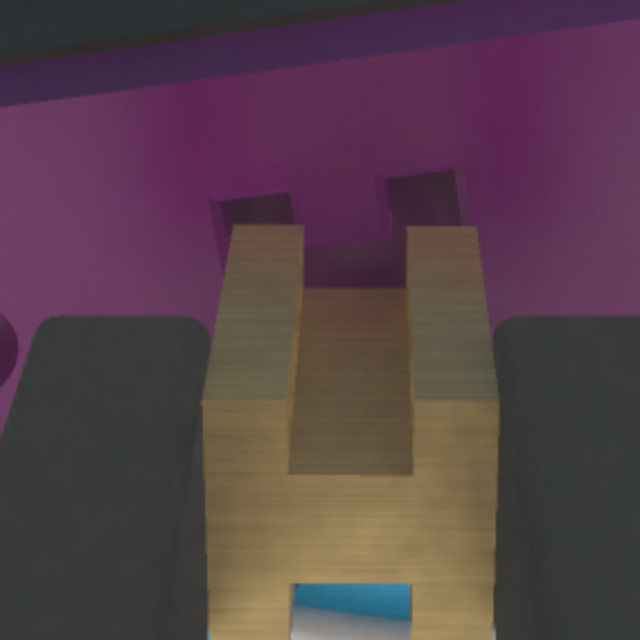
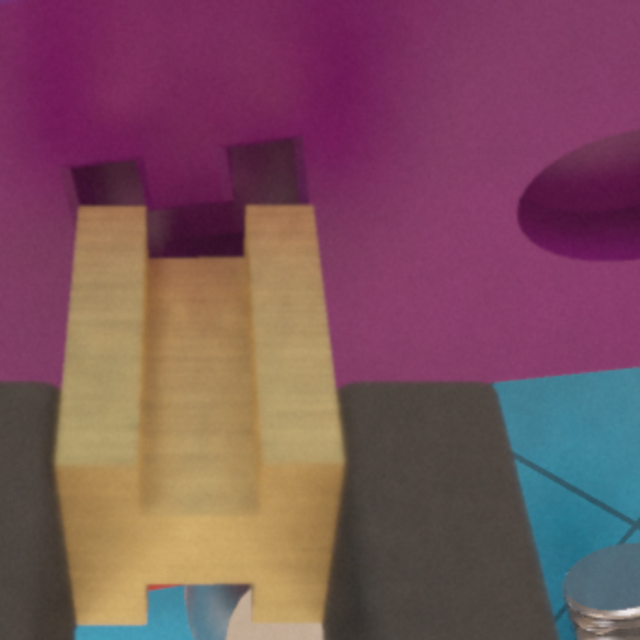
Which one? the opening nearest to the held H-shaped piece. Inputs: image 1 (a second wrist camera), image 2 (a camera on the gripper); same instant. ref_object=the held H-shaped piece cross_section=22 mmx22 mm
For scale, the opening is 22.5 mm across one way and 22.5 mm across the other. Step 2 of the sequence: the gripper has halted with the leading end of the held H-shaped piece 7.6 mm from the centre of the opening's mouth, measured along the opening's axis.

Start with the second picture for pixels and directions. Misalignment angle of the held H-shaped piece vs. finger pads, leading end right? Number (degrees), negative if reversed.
-1

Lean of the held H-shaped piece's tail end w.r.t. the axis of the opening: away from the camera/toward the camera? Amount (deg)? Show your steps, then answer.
Leading end at (196,294)
30 mm back along its center line: (199,530)
If it were straight, that would be at (195,522)
The difference has a component of 8.4 px away from the camera
At about 7.65 px/mm, that's 8.4 / 7.65 = 1.1 mm
Its tail end leans asin(1.1 / 30) = 2° that way, so its leading end points toward the camera
=> 2° away

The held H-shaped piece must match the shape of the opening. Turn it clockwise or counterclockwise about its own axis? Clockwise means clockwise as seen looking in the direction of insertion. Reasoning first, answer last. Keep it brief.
Across its leading end, its midline runs from (87,295) to (305,294)
Matched to the opening, that would run from (89,307) to (305,281)
So it's rolled about 8° clockwise
=> counterclockwise
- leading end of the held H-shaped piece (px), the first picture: (354,335)
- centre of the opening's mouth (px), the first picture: (353,294)
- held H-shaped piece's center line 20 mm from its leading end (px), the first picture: (352,447)
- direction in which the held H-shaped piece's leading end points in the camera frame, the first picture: [0.01, -0.33, 0.94]
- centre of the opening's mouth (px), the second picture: (197,250)
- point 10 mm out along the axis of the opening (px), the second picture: (196,311)
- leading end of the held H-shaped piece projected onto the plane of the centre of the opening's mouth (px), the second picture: (196,249)
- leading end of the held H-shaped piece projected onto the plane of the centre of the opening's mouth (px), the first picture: (354,296)
